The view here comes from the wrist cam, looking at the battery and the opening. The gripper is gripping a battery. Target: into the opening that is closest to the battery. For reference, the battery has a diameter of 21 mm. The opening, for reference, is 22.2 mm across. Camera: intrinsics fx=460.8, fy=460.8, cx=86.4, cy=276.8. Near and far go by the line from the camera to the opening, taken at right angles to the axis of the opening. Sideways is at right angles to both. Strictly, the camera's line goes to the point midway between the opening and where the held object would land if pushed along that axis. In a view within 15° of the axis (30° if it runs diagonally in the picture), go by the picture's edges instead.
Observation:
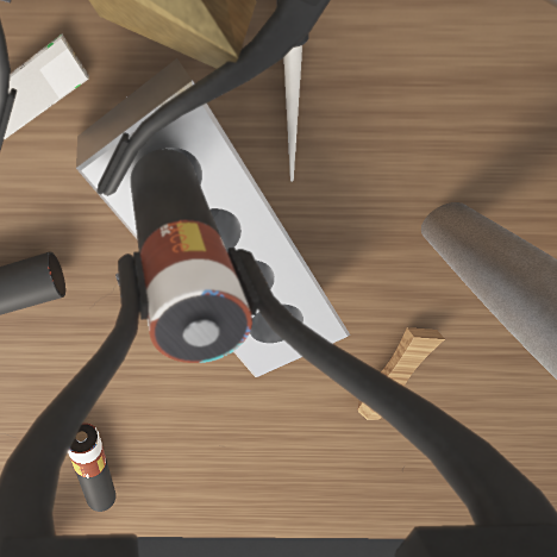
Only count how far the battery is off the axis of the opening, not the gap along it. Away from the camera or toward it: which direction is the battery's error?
Toward the camera.
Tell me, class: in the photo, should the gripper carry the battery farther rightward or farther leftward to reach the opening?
It should carry it farther rightward.
